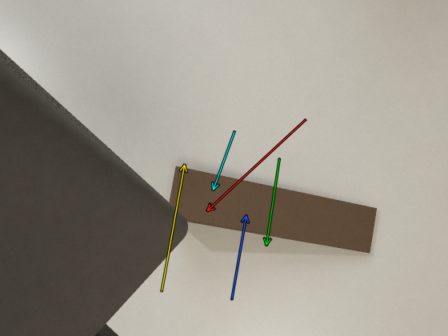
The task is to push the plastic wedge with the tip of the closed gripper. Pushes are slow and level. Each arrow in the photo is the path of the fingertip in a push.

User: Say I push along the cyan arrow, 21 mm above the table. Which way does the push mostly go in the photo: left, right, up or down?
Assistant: down

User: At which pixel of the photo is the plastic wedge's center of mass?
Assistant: (248, 207)

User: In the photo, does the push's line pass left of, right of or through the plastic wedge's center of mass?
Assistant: Left of it

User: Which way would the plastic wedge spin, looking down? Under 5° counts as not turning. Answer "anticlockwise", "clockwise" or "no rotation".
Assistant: anticlockwise
